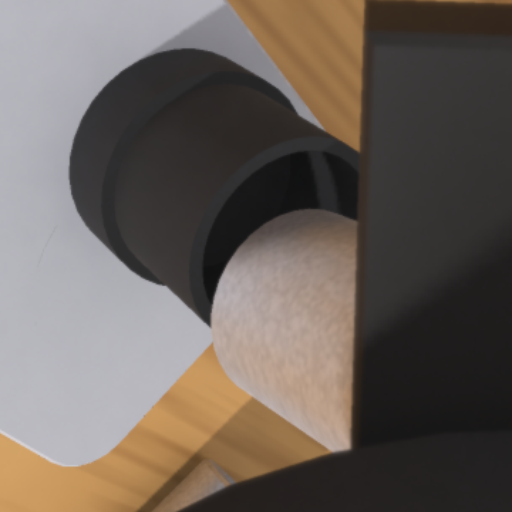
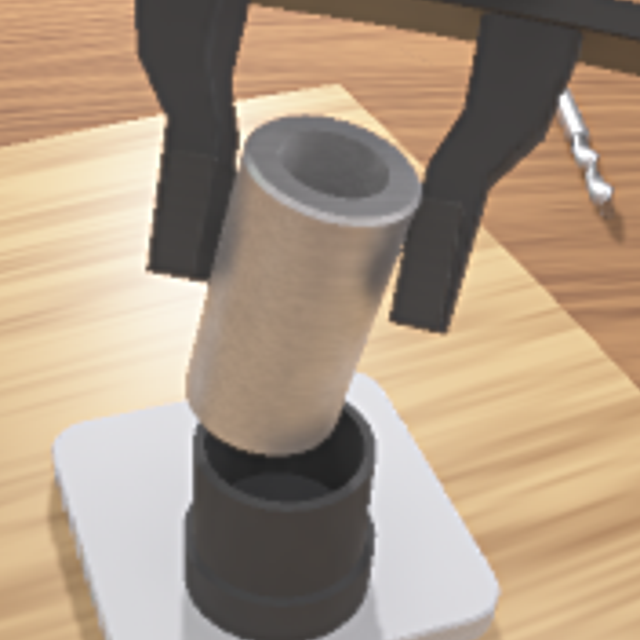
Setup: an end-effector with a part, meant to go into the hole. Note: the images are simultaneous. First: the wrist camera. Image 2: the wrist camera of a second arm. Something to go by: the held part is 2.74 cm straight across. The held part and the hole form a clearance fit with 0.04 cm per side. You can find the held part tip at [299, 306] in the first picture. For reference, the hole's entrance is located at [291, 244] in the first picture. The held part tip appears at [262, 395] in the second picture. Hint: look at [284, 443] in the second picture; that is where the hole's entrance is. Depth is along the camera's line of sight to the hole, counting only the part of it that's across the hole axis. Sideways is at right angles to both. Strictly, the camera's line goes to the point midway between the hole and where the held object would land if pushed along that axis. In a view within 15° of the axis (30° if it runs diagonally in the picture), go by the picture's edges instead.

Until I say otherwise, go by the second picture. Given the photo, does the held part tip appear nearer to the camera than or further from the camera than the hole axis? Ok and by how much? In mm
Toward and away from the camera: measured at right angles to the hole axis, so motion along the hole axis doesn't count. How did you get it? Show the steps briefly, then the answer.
The second picture: leading end at [262, 395], hole at [284, 443]
The first picture: leading end at [299, 306], hole at [291, 244]
Let g be the gap along the axis, d the offset away from the second picture's camera, and s the offset to the right in the second picture
s ≈ -4.4 mm
In the second picture it looks 8.0 mm out along the axis: 0.72 g + 0.69 d + 0.01 s = 8.0
In the first picture it looks 6.0 mm out along the axis: 0.69 g - 0.35 d - 0.63 s = 6.0
Solving: g = 6.9 mm, d = 4.4 mm
Final answer: further, 4.4 mm

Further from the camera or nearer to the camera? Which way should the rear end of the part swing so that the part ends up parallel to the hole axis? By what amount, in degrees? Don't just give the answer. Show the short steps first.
If it were straight, the part would be seen about 48° from end-on
It's seen about 46° from end-on
Its rear end leans 48 - 46 = 2° nearer to the camera, so its leading end points further from the camera
Final answer: further, 2 degrees

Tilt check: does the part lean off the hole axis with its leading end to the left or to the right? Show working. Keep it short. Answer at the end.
Leading end at [262, 395]
30 mm back along its center line: [303, 263]
If it were straight, that would be at [268, 252]
The difference has a component of 35.4 px to the right
At about 6.34 px/mm, that's 35.4 / 6.34 = 5.6 mm
Its rear end leans asin(5.6 / 30) = 11° that way, so its leading end points to the left
Final answer: left

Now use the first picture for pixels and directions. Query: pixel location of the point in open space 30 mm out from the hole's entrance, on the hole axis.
[427, 348]

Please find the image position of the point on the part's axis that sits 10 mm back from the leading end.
[341, 328]

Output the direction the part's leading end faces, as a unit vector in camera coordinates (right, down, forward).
[-0.60, -0.25, 0.76]

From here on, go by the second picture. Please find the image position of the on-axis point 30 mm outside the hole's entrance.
[293, 306]

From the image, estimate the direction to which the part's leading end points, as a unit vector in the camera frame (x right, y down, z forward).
[-0.22, 0.67, 0.71]

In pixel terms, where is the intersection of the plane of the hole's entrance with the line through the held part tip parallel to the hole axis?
[260, 424]

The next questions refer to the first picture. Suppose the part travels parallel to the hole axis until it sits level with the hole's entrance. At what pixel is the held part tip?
[272, 283]
